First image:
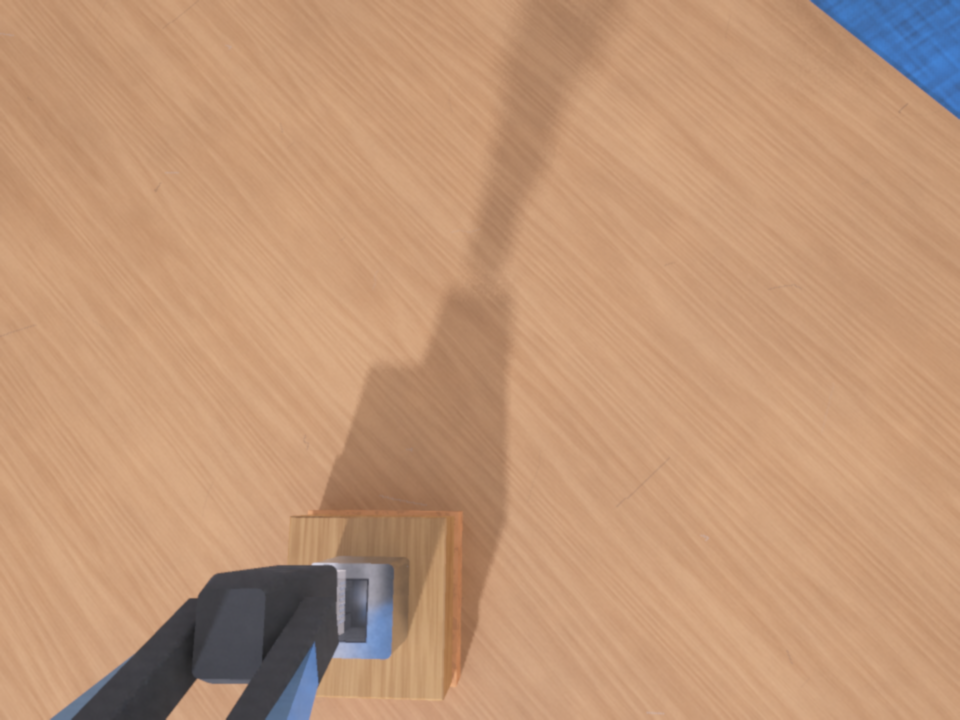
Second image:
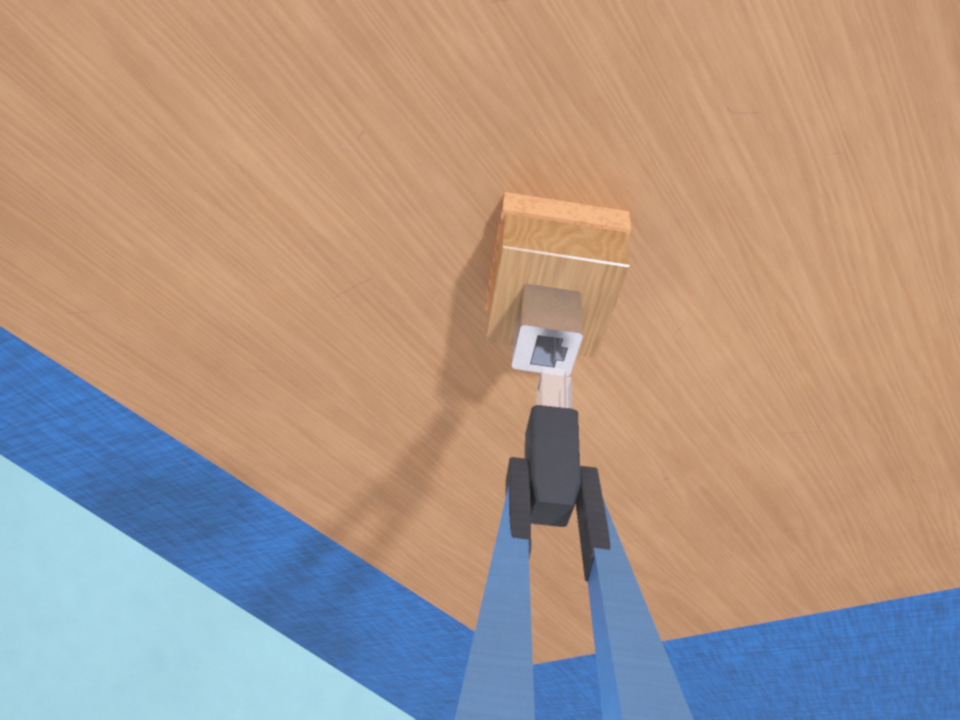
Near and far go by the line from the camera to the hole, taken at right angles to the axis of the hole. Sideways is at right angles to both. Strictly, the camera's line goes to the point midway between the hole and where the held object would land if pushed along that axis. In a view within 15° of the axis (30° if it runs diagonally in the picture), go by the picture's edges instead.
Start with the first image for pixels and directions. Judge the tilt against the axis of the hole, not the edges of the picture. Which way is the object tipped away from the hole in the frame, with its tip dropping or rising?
dropping
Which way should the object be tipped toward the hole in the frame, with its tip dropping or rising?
rising
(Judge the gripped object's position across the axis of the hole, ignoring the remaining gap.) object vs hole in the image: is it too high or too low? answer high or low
high
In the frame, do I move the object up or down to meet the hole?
down
